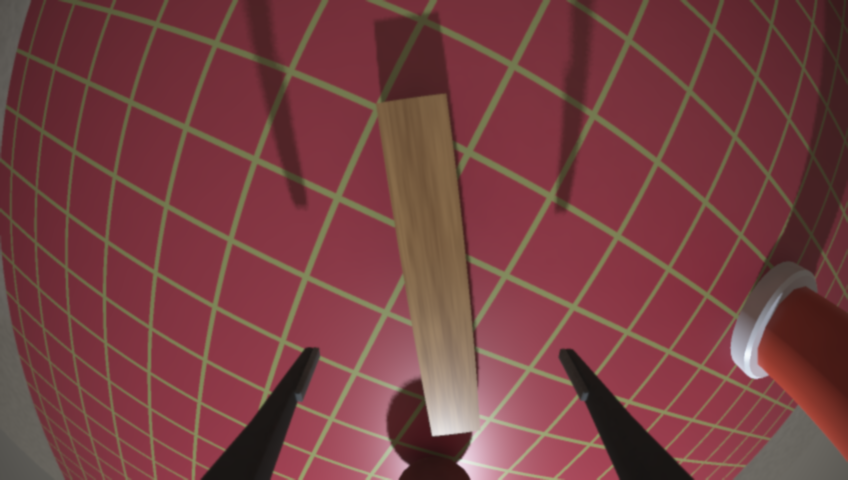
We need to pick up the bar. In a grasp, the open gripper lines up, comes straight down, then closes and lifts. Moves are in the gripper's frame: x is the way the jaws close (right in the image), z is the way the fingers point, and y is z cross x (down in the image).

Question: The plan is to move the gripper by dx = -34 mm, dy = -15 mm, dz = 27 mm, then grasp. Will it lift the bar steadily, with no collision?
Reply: Yes
